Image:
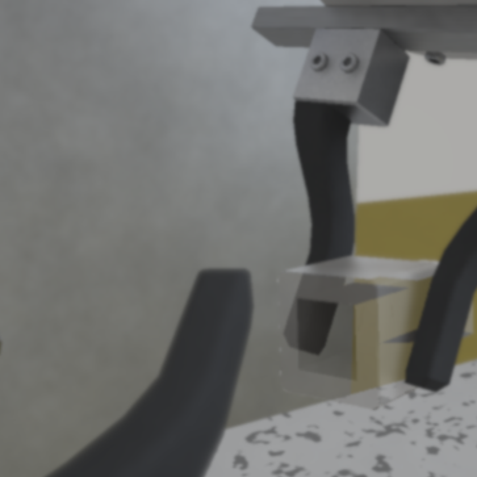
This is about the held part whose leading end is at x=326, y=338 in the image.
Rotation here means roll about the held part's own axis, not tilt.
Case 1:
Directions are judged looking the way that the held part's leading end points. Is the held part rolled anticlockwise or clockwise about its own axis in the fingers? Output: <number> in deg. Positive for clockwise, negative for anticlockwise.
6
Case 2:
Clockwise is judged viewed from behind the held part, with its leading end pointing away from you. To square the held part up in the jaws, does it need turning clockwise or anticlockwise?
anticlockwise
